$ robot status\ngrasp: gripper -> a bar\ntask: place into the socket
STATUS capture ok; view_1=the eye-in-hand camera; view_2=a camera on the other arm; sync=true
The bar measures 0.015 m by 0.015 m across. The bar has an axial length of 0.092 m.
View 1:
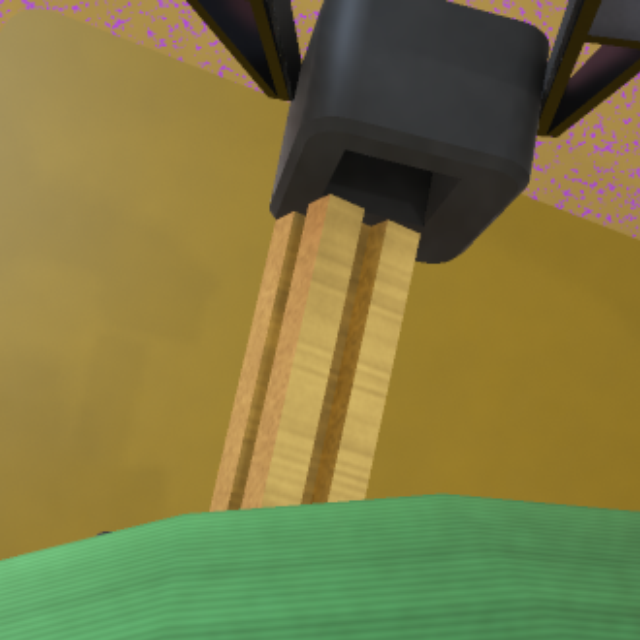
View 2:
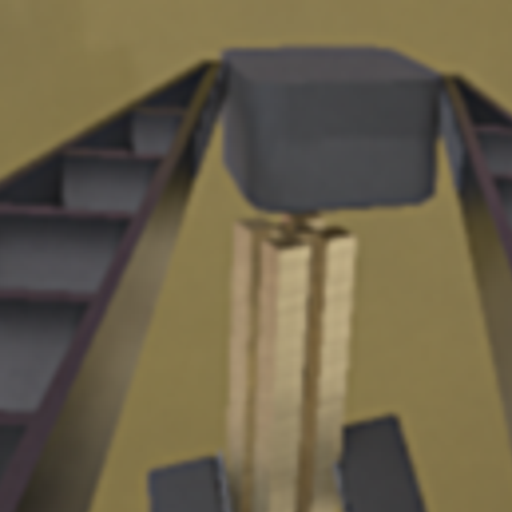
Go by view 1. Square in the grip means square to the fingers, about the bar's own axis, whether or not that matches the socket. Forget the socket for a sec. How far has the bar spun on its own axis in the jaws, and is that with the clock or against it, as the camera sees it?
26 degrees with the clock
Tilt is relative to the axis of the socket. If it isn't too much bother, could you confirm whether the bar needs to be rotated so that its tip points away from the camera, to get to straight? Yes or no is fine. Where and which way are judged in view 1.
Yes
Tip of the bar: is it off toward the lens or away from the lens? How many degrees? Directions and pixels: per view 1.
Toward the lens, 3°
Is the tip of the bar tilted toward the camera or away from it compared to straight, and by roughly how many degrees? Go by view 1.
Toward the camera, 3°
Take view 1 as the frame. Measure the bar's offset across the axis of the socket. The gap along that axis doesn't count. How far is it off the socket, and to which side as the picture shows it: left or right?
5 mm to the left
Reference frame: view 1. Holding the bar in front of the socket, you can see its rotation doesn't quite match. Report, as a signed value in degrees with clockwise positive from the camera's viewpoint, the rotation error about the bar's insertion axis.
+20 degrees
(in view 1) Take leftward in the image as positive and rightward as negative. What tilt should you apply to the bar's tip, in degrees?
2°
